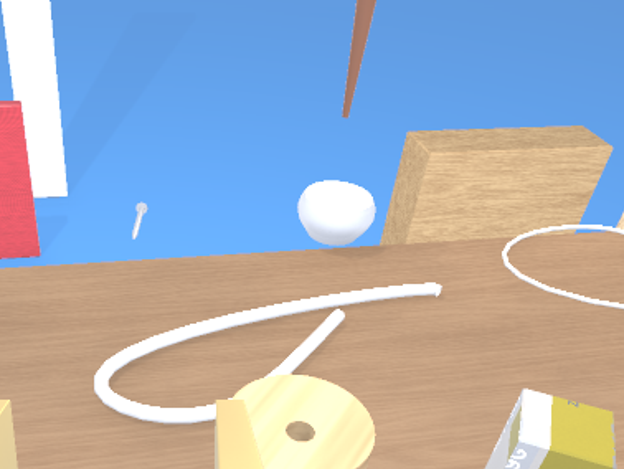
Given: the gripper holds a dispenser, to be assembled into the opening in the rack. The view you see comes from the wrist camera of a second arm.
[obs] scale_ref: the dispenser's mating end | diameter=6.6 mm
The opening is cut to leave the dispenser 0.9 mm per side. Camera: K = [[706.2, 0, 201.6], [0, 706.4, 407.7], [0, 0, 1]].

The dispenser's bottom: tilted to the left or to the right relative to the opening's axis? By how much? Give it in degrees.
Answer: 0 degrees
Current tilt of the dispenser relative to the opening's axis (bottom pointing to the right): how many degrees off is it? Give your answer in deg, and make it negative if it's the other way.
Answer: 0
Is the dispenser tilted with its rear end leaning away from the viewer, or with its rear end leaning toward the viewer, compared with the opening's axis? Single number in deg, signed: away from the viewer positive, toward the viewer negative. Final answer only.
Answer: 0
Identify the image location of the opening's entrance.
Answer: (300, 431)
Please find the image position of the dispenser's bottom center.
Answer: (345, 116)
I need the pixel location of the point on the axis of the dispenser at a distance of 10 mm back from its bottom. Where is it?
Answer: (354, 64)
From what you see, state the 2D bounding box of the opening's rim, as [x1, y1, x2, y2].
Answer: [285, 421, 315, 442]
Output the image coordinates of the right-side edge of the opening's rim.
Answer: (315, 434)
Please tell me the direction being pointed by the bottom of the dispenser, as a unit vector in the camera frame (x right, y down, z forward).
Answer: [-0.05, 0.73, 0.69]
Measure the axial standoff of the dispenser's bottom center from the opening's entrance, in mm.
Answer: 88.7 mm
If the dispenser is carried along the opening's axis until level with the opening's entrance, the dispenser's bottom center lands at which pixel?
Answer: (288, 427)
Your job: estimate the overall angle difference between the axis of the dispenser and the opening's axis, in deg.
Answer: 0 degrees
